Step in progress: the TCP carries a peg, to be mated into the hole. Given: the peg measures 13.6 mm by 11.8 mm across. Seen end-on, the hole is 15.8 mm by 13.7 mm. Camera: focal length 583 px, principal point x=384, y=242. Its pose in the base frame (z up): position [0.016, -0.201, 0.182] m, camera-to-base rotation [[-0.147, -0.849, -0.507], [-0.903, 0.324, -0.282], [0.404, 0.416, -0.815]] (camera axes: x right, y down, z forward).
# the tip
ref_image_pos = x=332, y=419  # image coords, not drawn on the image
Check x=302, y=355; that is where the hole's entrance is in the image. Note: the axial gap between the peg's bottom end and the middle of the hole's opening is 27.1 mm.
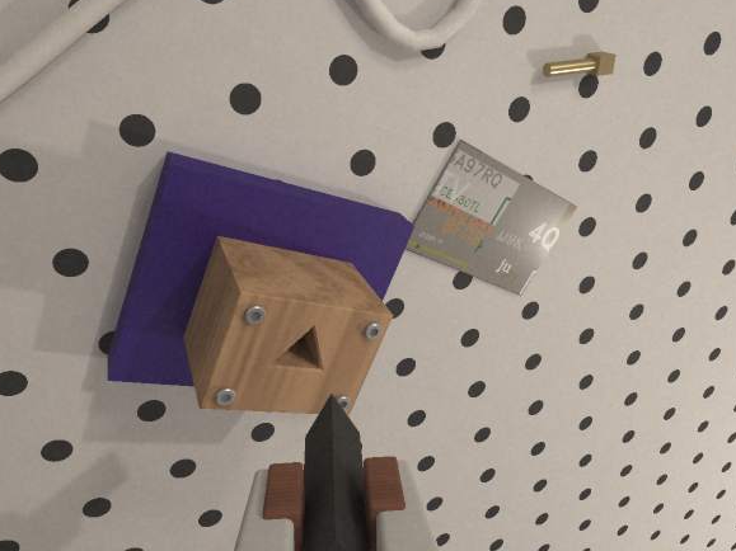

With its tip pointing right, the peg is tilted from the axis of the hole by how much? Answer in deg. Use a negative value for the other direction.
14
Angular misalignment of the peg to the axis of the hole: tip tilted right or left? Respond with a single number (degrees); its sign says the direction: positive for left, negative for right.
-14
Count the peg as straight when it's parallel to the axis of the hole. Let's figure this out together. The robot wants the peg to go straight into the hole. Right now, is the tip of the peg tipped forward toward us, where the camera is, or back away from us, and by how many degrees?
Back away from us, 16 degrees.
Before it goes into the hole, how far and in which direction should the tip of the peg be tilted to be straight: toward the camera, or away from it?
16° toward the camera
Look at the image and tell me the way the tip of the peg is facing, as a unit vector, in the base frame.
[-0.23, -0.27, -0.94]
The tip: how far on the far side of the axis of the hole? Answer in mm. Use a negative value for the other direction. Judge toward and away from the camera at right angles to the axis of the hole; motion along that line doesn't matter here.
0.7
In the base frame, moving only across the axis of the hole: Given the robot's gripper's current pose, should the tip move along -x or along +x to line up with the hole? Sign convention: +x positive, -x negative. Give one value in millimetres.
0.7
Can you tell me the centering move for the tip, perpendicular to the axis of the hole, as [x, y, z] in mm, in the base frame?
[0.7, -0.5, 0.0]
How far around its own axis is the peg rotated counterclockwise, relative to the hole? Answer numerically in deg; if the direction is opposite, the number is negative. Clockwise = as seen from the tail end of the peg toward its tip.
21
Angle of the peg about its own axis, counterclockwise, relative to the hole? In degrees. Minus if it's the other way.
21
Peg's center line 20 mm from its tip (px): x=333, y=472
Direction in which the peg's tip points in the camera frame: [-0.10, -0.28, 0.95]
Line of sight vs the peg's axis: 33°
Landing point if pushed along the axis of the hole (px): x=301, y=357
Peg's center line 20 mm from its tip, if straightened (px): x=362, y=479
